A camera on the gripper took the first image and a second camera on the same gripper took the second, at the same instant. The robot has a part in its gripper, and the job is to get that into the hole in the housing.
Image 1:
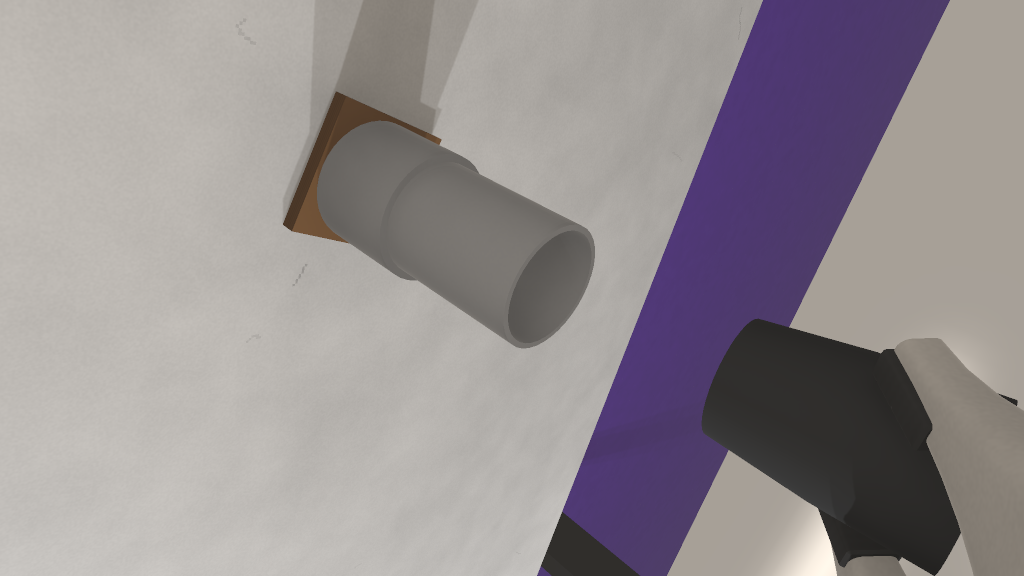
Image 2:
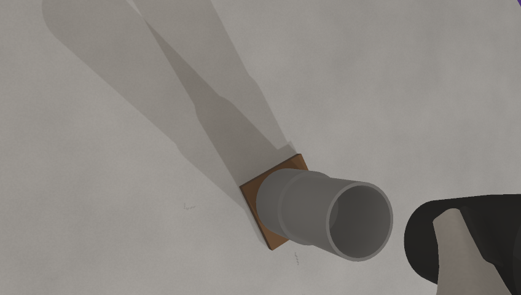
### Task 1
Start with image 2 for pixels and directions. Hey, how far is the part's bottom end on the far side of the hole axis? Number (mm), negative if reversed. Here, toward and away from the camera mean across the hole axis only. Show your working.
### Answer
Image 2: leading end at [437, 240], hole at [360, 221]
Image 1: leading end at [733, 377], hole at [551, 288]
Let g be the gap along the axis, d the offset away from image 2's camera, and s the offset downward in image 2
s ≈ -0.6 mm
In image 2 it looks 22.5 mm out along the axis: 0.58 g + 0.81 d = 22.5
In image 1 it looks 37.3 mm out along the axis: 0.87 g + 0.41 d - 0.27 s = 37.3
Solving: g = 44.7 mm, d = -4.2 mm
Answer: -4.2
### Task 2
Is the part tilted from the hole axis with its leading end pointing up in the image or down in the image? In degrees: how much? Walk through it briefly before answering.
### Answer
Leading end at [437, 240]
20 mm back along its center line: [492, 250]
If it were straight, that would be at [496, 256]
The difference has a component of 4.9 px up in the image
At about 4.0 px/mm, that's 4.9 / 4.0 = 1.2 mm
Its rear end leans asin(1.2 / 20) = 3° that way, so its leading end points down in the image
Answer: 3° down
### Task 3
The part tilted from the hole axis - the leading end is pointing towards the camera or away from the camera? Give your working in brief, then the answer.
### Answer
Leading end at [437, 240]
20 mm back along its center line: [492, 250]
If it were straight, that would be at [496, 256]
The difference has a component of 4.3 px towards the camera
At about 2.9 px/mm, that's 4.3 / 2.9 = 1.5 mm
Its rear end leans asin(1.5 / 20) = 4° that way, so its leading end points away from the camera
Answer: away
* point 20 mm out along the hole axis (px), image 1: [623, 330]
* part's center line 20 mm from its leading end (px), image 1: [845, 428]
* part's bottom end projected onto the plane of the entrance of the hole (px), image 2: [352, 217]
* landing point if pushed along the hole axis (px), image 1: [552, 273]
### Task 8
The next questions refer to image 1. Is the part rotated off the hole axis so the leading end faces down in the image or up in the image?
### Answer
down
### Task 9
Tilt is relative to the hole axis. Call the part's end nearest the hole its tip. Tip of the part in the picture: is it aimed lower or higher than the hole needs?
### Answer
lower
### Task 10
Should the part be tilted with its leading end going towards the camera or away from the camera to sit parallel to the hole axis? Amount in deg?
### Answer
2° towards
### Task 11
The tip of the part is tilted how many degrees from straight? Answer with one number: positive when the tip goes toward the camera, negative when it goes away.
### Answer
-2°
